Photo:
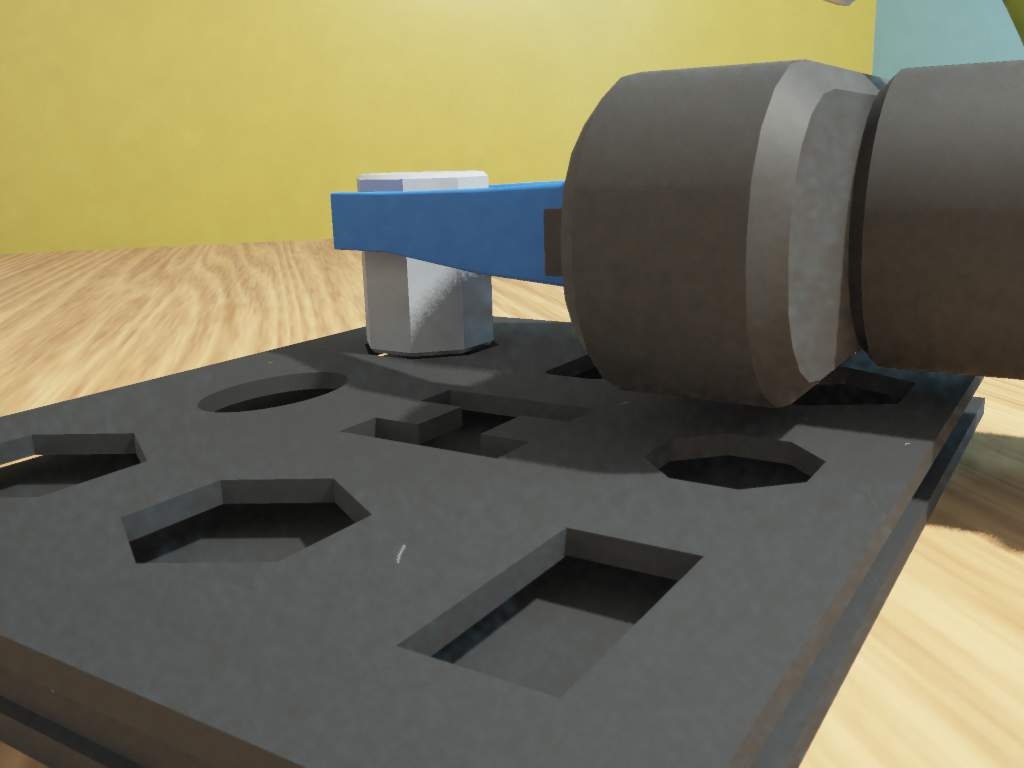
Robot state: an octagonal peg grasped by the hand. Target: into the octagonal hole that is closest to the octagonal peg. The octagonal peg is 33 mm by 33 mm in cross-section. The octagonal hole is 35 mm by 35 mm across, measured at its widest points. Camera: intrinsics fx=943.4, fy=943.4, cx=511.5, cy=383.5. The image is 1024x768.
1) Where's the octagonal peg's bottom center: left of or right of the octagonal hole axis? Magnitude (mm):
0.3 mm left
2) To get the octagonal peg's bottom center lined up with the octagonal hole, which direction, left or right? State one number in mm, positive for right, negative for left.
0.3
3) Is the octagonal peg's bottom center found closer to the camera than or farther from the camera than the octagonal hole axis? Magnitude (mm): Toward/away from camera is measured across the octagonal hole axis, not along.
0.1 mm farther
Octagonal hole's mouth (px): (430, 344)
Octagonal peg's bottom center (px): (429, 344)
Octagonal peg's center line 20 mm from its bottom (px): (426, 271)
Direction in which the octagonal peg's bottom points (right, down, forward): [0.03, 0.97, 0.23]
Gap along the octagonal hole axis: 0.2 mm
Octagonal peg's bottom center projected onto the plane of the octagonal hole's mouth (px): (429, 344)
